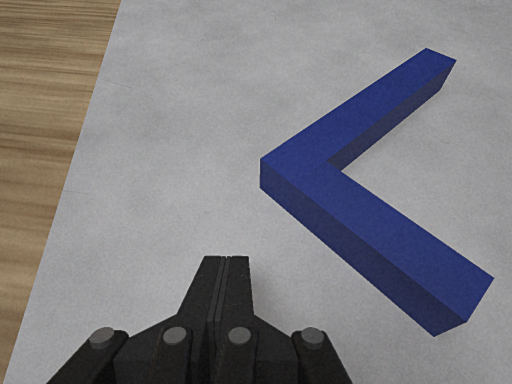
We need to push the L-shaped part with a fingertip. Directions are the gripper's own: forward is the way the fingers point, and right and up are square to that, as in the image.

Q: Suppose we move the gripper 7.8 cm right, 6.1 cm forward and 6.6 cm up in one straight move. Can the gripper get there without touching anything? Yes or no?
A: No

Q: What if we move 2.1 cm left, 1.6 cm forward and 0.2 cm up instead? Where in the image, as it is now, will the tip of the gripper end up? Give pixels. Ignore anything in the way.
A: (178, 257)
